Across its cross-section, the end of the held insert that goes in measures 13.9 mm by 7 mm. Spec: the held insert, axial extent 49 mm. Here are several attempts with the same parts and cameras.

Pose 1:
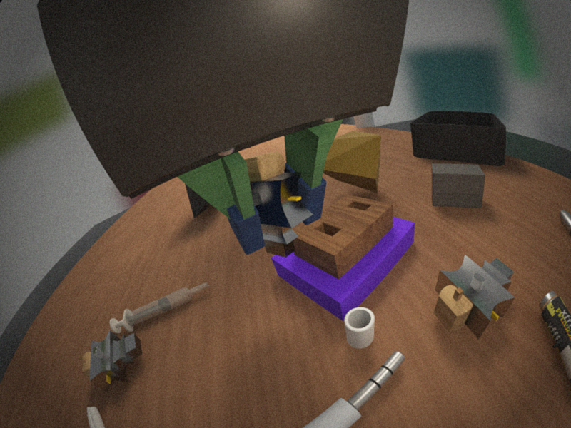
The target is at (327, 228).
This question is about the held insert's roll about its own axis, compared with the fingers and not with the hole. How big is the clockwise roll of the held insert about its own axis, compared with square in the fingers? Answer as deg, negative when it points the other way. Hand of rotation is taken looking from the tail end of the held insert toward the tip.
-24
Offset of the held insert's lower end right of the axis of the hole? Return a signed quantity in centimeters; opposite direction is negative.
-2.73
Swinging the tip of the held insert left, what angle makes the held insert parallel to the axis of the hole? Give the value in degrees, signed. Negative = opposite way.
-4
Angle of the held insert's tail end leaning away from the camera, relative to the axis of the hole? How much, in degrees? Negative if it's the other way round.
8
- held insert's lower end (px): (280, 251)

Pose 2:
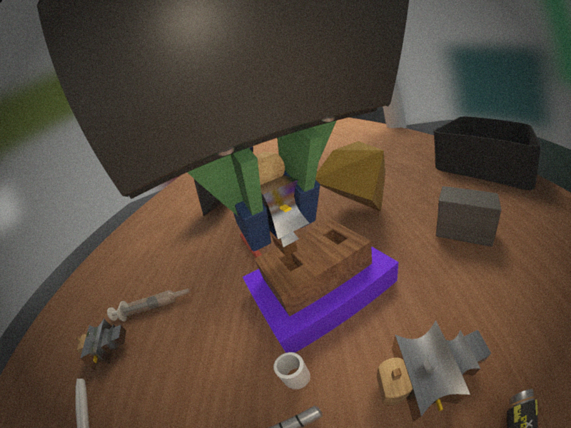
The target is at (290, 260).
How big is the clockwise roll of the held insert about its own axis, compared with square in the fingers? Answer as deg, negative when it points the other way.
0
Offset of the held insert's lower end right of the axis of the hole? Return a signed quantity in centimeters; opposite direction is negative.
0.00
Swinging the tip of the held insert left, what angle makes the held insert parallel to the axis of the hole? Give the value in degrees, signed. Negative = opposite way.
0
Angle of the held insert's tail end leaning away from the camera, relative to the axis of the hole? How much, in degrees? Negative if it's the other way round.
0
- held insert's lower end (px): (286, 247)

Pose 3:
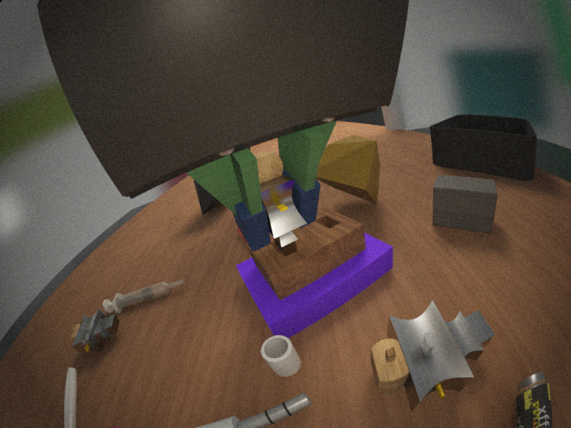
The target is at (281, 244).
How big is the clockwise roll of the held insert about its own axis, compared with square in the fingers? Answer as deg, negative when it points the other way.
4
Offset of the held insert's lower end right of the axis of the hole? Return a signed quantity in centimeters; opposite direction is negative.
0.18
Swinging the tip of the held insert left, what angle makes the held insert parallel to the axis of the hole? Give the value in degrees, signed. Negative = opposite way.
0
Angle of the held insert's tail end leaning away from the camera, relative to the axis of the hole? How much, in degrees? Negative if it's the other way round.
0
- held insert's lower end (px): (286, 248)

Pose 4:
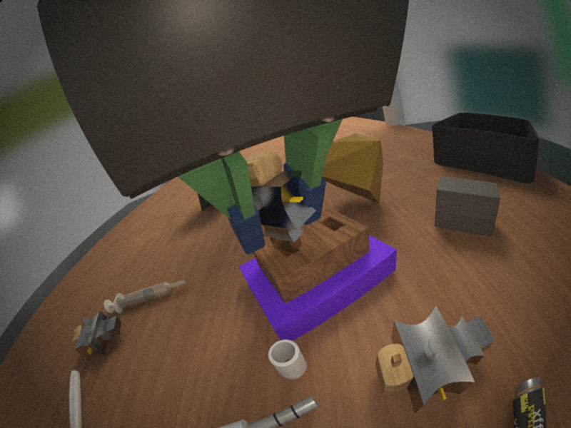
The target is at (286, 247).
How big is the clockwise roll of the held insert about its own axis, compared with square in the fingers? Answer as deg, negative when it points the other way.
-24
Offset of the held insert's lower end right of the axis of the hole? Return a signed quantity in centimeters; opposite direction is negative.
0.09
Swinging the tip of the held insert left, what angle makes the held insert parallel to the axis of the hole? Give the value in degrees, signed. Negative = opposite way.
4
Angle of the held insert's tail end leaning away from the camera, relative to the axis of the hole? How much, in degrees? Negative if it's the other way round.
0
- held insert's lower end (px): (288, 247)
